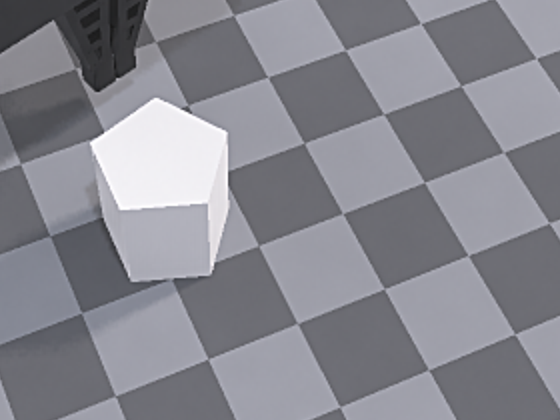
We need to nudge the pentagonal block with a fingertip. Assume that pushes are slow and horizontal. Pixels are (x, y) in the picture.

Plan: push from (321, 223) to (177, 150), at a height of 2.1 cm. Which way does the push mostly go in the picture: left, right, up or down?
left

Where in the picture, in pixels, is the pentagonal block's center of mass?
(164, 195)

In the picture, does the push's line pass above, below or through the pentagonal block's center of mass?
Above it

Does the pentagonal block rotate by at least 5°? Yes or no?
Yes
